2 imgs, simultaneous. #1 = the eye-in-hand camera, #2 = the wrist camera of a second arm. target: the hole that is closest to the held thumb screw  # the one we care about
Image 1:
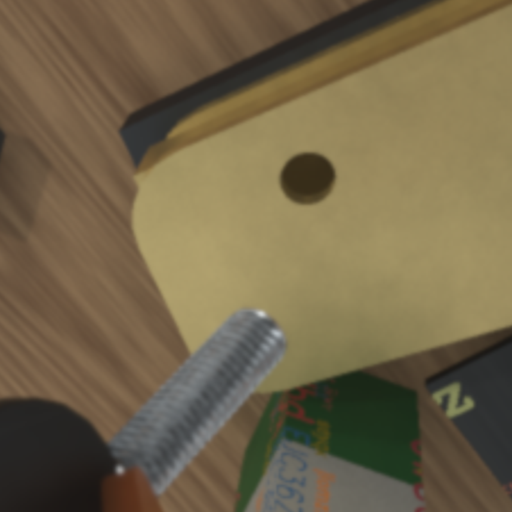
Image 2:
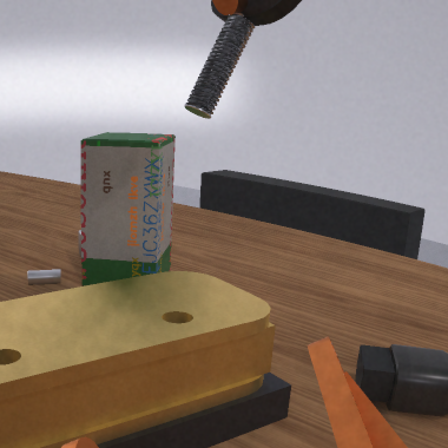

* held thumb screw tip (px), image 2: (197, 112)
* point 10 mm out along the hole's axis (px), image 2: (178, 284)
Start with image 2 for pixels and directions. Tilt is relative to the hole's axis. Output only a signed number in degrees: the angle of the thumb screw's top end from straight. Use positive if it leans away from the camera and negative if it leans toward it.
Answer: 14
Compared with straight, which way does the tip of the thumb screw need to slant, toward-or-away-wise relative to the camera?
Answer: Away from the camera
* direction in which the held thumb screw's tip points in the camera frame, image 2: [-0.41, 0.90, 0.15]
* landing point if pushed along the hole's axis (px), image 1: (292, 164)
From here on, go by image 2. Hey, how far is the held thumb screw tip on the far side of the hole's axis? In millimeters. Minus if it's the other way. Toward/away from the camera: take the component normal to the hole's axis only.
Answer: -2.0
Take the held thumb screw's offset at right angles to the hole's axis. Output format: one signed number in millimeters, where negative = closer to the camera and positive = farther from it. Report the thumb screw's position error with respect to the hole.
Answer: -2.0
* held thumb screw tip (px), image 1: (258, 334)
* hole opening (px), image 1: (307, 179)
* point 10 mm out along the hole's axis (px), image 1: (303, 201)
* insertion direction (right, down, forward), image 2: [-0.05, 0.91, 0.41]
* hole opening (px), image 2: (177, 317)
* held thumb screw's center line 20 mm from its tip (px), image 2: (228, 47)
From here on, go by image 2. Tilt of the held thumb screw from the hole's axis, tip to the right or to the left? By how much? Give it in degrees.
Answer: 22 degrees left
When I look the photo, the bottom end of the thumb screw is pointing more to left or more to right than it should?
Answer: left
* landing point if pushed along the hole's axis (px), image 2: (187, 320)
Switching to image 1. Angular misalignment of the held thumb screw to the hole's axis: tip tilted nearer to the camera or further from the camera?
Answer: nearer
